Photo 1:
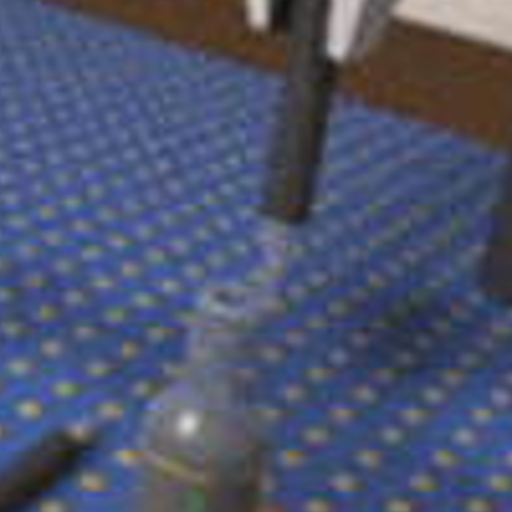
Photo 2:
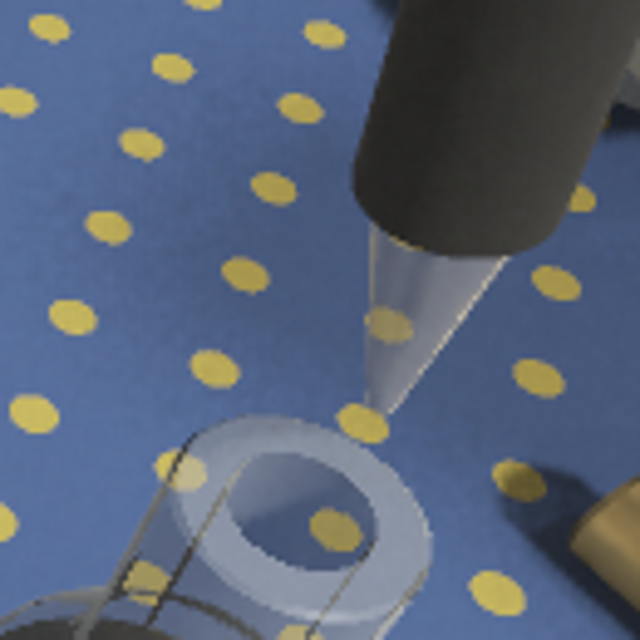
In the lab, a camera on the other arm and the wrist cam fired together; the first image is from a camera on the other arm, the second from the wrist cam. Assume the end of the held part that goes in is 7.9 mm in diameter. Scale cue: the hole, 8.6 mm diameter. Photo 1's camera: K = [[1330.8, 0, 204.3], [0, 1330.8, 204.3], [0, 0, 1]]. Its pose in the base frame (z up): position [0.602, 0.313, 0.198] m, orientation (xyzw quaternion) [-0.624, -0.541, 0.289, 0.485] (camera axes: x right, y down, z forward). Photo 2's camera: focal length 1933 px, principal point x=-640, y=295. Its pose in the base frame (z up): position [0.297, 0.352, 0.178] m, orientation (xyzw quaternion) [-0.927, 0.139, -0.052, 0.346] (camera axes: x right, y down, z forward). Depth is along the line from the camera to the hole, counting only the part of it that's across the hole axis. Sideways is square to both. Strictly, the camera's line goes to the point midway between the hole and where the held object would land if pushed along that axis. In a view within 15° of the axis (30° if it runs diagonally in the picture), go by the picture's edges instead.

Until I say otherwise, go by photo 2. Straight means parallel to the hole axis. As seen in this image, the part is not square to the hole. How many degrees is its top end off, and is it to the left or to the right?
8 degrees, to the left

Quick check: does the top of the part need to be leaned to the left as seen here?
No.

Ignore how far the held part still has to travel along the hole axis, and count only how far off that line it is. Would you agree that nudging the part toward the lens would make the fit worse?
No

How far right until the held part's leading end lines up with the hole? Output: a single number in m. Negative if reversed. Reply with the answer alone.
-0.0005

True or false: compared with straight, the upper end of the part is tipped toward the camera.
True

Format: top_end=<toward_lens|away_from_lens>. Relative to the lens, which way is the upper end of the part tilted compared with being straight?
top_end=toward_lens
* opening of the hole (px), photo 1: x=233, y=297
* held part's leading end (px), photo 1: x=267, y=310
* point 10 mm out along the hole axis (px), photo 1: x=242, y=252
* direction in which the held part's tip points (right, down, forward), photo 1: [-0.16, 0.97, 0.19]
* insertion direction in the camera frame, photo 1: [-0.16, 0.92, 0.36]
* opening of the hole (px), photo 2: x=301, y=510
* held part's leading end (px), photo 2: x=379, y=406
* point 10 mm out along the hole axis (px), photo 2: x=367, y=408
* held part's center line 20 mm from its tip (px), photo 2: x=458, y=184
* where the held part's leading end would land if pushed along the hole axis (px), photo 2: x=370, y=419
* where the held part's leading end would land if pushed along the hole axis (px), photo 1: x=266, y=316
